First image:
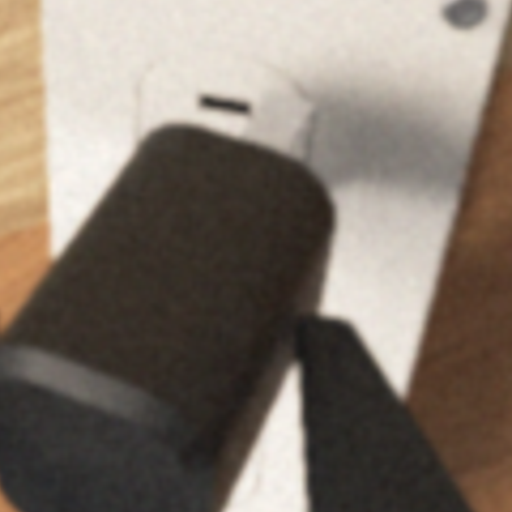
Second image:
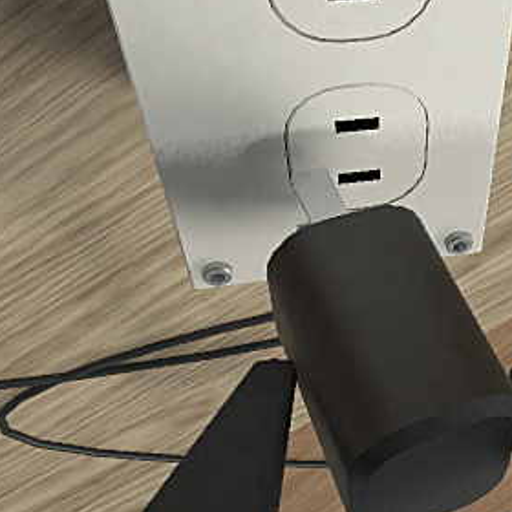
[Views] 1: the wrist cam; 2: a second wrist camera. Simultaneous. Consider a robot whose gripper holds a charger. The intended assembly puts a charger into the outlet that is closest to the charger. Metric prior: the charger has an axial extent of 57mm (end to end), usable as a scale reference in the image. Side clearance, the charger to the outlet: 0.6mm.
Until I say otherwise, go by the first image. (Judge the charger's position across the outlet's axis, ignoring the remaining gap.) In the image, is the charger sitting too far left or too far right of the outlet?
Right
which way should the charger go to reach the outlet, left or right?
left
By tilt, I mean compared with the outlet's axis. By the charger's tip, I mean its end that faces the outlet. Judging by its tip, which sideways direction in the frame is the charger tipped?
Right
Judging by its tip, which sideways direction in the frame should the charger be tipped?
Left
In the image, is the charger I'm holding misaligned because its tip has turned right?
Yes
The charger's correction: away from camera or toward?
Away from the camera.
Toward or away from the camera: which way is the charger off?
Toward the camera
